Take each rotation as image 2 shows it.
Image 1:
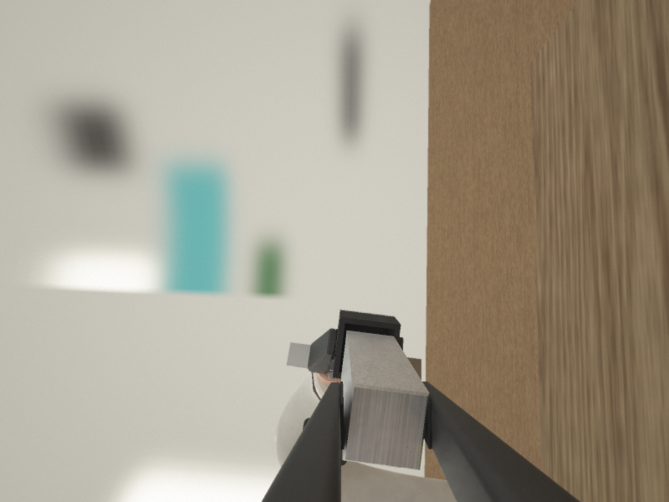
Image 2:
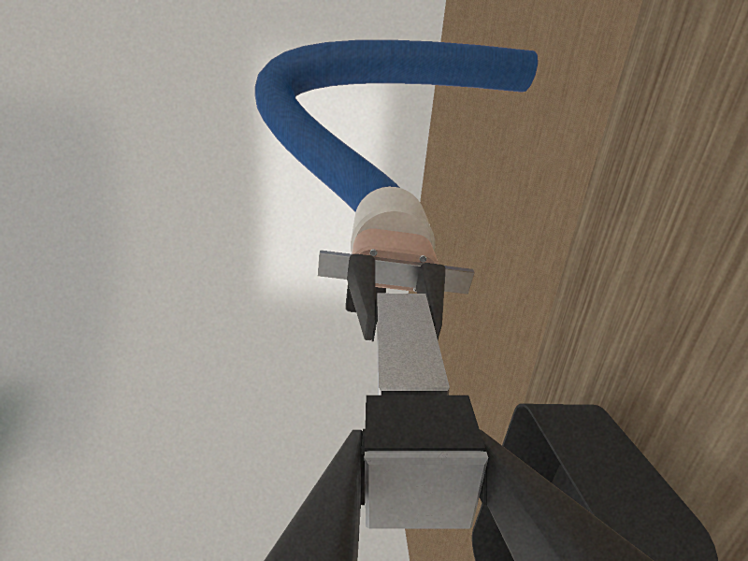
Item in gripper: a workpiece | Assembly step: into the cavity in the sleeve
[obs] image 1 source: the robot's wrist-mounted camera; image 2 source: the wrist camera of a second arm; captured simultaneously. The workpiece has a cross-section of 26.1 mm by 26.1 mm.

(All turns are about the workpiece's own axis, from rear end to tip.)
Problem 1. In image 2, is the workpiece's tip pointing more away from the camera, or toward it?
toward
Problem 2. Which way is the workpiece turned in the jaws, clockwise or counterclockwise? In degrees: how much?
counterclockwise, 8°
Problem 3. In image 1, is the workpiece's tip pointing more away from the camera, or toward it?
away
